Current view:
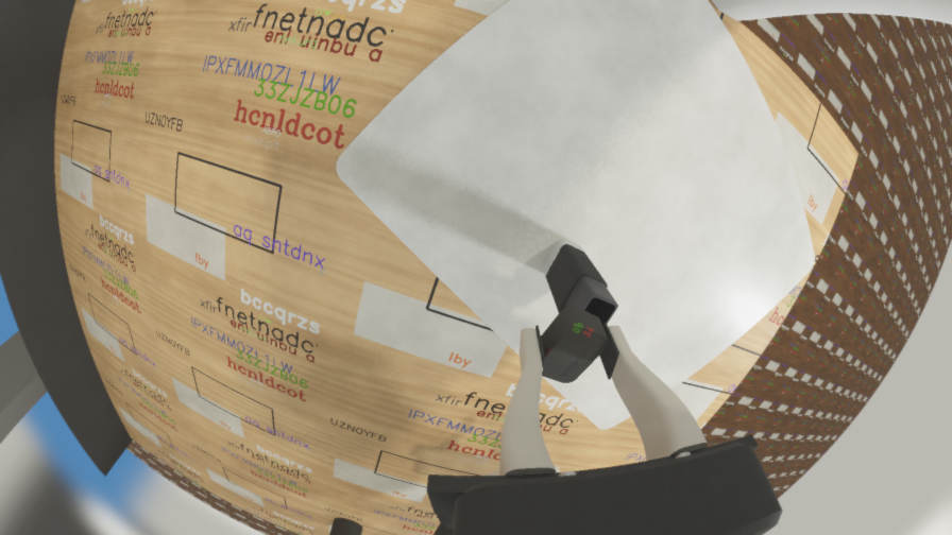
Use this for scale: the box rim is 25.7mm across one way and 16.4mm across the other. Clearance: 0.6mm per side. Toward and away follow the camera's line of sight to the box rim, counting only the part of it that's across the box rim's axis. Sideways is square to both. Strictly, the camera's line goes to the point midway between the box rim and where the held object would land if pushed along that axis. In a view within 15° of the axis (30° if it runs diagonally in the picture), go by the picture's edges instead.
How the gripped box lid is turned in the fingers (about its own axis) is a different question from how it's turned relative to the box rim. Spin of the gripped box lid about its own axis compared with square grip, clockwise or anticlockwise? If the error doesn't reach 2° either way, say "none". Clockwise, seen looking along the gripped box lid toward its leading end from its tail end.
clockwise
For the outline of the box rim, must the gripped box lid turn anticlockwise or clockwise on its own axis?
anticlockwise
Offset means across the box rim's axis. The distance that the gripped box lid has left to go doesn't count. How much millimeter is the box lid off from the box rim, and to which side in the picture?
15 mm to the left
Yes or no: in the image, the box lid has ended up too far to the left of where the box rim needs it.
Yes
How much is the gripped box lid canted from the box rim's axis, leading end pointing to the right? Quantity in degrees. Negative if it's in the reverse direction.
2
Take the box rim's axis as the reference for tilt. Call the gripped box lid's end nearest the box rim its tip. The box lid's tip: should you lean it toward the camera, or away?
away
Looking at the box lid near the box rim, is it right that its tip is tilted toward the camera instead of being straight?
Yes
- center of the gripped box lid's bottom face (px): (566, 335)
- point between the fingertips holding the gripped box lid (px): (569, 337)
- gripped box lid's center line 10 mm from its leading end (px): (570, 350)
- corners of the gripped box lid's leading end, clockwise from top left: (567, 302), (604, 319), (564, 364), (528, 350)
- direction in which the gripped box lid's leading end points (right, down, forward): [0.00, -0.50, 0.87]
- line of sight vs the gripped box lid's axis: 43°
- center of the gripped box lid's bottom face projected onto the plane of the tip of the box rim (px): (561, 321)
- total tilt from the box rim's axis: 6°
